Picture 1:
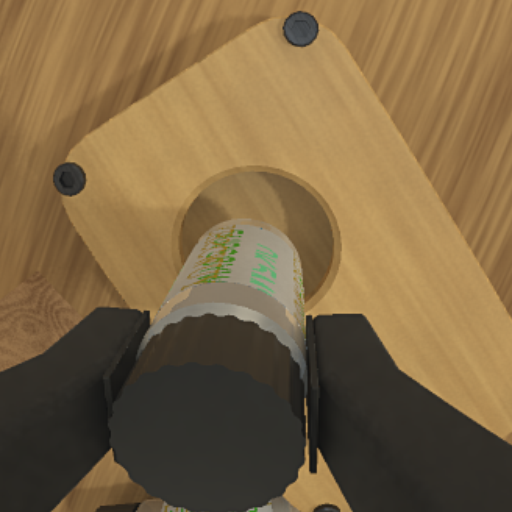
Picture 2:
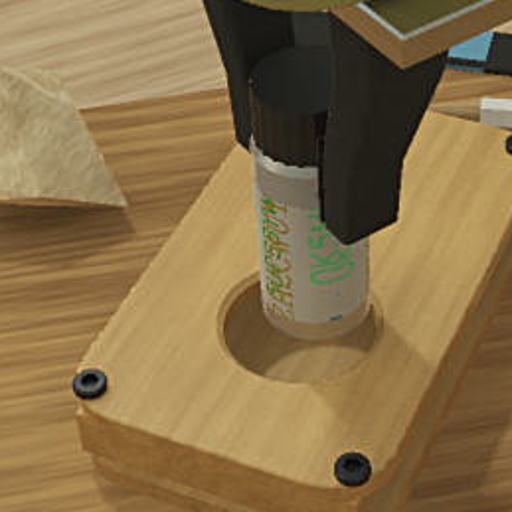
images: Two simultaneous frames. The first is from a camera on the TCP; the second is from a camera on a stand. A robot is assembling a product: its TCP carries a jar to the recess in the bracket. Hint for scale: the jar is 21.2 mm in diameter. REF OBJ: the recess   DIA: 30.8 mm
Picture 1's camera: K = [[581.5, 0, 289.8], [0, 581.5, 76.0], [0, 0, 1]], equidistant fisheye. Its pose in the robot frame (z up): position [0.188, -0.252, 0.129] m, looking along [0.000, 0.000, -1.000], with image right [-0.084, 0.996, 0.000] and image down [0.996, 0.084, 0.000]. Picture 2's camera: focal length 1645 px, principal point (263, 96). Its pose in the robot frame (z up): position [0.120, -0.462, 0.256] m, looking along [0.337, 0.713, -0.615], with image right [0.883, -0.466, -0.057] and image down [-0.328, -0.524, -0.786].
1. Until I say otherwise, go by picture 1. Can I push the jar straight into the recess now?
Yes. It's lined up and straight, so guide it straight in.
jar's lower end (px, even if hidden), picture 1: (245, 269)
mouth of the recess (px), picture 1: (255, 249)
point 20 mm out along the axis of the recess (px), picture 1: (248, 285)
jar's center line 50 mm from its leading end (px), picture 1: (213, 410)
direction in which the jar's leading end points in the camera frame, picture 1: [0.00, 0.00, 1.00]
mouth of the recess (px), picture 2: (299, 320)
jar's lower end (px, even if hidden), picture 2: (316, 307)
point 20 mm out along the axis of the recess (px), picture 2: (295, 246)
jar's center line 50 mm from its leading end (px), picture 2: (306, 109)
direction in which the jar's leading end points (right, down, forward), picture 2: [0.06, 0.79, 0.61]
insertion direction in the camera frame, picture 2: [0.06, 0.79, 0.62]
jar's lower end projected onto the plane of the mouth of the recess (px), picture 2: (317, 318)
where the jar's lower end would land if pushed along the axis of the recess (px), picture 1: (247, 264)
